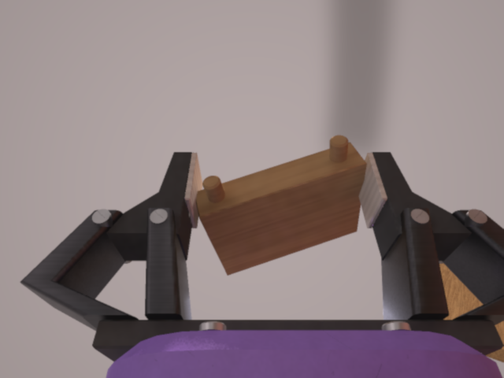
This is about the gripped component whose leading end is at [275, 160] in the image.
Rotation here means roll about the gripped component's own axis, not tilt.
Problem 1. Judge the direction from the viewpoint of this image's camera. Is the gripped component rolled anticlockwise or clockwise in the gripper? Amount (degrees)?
Anticlockwise, 16°

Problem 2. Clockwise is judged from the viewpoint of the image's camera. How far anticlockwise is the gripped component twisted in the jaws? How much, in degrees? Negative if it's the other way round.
16

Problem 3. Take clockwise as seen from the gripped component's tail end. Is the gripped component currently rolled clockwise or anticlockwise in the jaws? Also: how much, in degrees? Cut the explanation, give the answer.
Clockwise, 16°

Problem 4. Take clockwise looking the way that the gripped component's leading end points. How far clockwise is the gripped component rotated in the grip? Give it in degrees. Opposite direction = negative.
16
